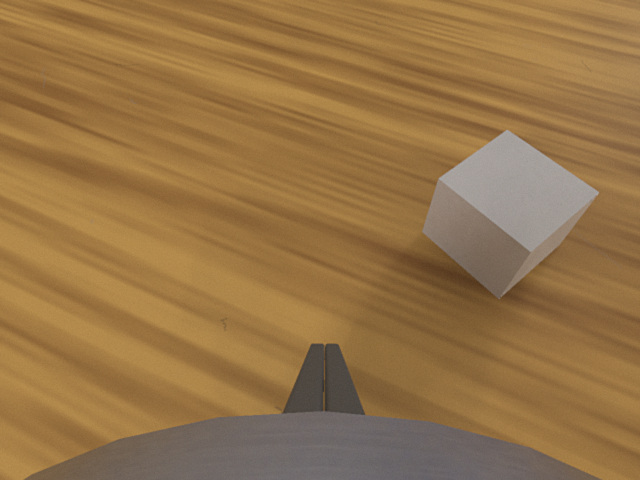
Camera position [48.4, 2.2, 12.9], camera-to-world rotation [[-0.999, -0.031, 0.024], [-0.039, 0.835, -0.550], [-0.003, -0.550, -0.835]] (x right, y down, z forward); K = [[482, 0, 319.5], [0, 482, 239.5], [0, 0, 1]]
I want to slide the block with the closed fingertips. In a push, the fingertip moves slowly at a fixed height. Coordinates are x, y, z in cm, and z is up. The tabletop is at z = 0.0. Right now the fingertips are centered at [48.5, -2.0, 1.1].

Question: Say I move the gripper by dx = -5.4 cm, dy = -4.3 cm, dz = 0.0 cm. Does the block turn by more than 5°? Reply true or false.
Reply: true

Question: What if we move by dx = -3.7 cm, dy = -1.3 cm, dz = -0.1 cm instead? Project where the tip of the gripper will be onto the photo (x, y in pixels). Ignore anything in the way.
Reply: [465, 319]

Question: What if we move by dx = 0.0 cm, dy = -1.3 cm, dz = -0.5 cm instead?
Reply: [326, 320]
